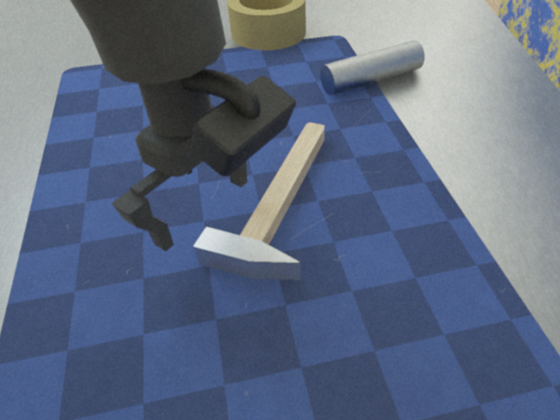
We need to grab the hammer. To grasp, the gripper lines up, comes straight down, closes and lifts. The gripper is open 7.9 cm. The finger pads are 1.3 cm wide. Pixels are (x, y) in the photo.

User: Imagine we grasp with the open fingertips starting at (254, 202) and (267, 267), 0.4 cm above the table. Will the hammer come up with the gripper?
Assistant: No
